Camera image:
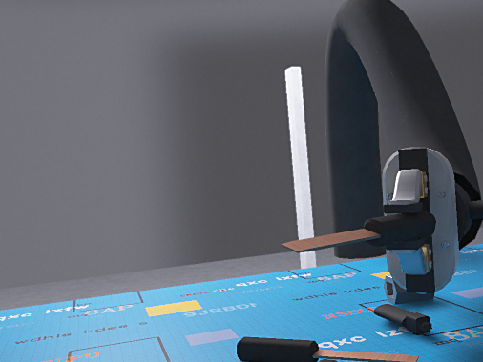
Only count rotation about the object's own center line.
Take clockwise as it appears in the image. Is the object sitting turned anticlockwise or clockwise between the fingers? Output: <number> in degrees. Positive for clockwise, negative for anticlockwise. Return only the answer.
+15

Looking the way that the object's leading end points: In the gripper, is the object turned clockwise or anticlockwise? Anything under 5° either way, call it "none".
Anticlockwise

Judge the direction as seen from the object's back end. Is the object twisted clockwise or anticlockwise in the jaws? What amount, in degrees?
15° anticlockwise

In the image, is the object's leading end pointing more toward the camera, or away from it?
Toward
